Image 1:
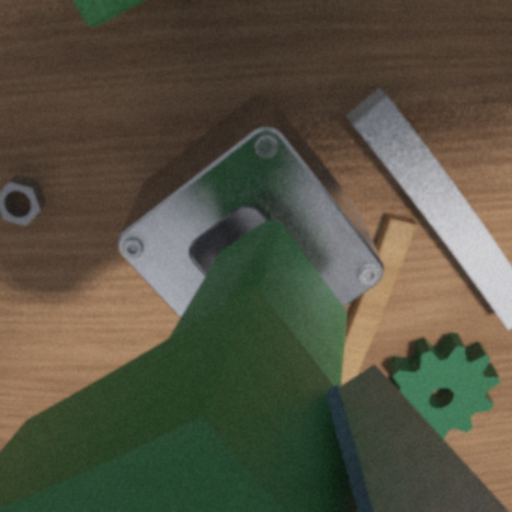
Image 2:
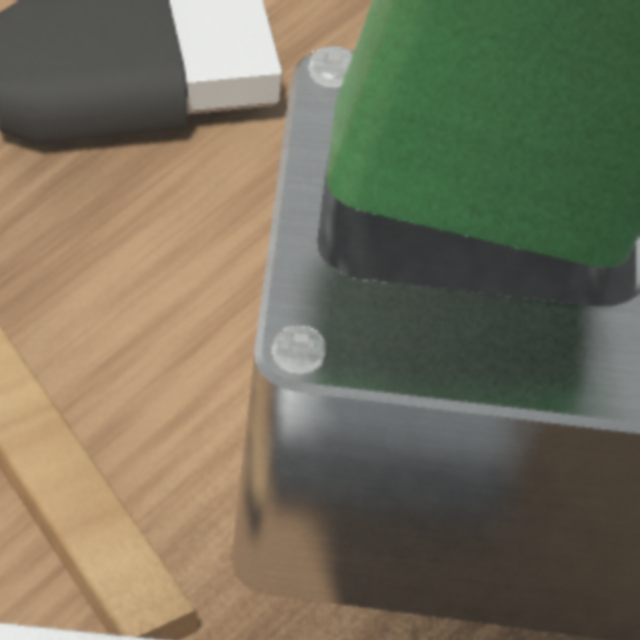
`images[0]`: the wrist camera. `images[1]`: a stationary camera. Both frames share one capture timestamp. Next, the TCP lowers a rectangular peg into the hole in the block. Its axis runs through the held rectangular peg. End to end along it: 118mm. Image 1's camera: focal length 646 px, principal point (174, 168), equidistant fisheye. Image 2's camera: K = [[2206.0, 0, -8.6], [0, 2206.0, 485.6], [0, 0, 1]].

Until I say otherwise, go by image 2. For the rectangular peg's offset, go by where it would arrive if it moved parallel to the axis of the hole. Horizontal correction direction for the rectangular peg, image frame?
right
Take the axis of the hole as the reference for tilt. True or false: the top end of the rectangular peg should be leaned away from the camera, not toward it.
False
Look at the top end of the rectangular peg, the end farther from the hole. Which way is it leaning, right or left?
Right
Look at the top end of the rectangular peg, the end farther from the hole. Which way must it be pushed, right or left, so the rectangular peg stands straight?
Left
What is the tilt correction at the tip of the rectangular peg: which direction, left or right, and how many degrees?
Right, 9°
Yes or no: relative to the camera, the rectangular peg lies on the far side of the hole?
No
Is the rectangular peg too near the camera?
Yes
